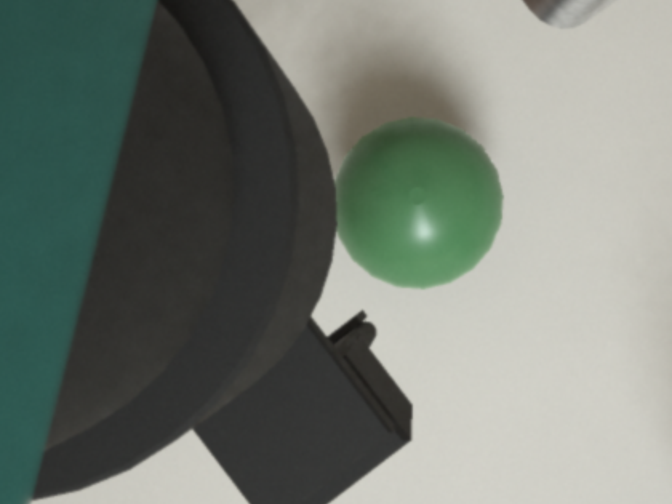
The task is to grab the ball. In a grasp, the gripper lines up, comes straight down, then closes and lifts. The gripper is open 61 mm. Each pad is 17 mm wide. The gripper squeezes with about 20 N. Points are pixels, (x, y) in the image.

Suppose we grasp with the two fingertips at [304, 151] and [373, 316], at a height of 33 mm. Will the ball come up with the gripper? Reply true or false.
false
